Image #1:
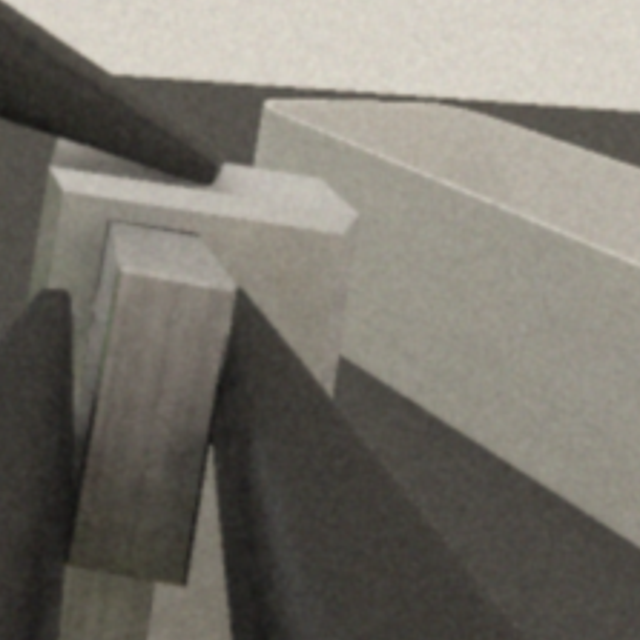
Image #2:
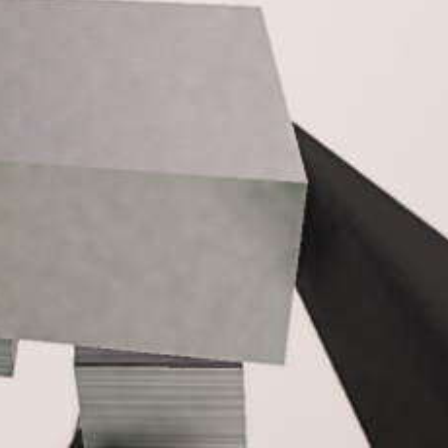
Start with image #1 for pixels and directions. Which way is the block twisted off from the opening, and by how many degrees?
Clockwise, 2°

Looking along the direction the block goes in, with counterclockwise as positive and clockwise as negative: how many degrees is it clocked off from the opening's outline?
-2°

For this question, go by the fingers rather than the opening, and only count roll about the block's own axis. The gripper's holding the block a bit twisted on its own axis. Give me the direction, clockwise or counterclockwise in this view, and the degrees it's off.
Clockwise, 11°

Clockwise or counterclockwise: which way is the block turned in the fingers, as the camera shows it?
clockwise

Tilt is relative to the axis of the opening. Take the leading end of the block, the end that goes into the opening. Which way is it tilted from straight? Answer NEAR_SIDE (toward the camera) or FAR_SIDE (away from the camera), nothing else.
FAR_SIDE

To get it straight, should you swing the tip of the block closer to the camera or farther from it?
closer

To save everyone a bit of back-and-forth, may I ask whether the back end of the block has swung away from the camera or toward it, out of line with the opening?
Toward

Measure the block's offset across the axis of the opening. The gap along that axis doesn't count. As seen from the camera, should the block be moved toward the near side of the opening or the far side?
far

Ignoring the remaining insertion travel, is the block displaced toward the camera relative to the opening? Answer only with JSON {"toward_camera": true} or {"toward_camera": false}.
{"toward_camera": true}
